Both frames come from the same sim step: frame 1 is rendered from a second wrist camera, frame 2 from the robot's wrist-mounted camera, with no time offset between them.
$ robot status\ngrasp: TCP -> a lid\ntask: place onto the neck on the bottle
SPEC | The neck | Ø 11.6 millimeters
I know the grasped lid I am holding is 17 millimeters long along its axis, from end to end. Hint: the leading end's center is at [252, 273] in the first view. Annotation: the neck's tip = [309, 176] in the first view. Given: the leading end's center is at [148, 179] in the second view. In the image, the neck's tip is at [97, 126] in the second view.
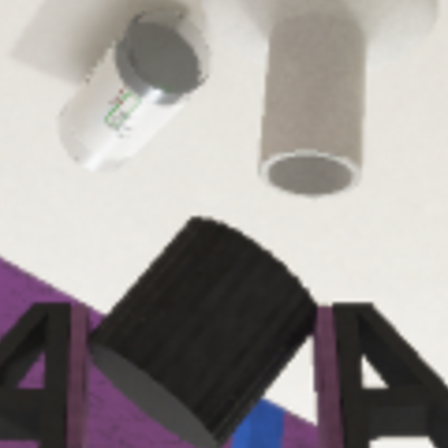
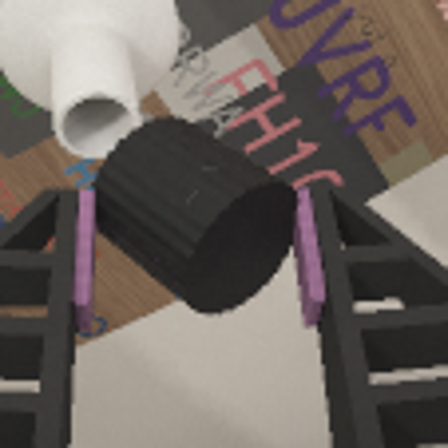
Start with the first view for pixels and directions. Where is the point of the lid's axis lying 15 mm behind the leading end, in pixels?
[163, 381]
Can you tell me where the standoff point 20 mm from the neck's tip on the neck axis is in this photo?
[297, 348]
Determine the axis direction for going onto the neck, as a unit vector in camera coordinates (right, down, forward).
[0.12, -0.82, 0.56]
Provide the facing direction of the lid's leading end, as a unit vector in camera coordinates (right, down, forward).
[0.62, -0.67, 0.41]
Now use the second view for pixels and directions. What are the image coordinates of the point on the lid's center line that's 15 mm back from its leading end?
[231, 240]
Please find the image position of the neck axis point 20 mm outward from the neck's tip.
[110, 225]
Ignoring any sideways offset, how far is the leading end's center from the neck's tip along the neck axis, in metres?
0.0121 m
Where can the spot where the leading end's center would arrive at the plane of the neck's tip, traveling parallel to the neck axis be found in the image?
[137, 123]
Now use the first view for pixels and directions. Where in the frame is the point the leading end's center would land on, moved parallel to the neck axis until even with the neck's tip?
[262, 172]
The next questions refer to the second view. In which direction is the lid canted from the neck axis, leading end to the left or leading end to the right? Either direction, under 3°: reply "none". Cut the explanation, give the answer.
Left
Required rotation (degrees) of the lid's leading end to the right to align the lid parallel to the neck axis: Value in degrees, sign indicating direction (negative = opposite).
32
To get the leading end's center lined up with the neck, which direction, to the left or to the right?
Left
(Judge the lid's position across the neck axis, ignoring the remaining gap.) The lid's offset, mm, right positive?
5.2 mm
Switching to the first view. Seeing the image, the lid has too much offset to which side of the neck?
The left
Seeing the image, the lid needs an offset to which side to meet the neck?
The right
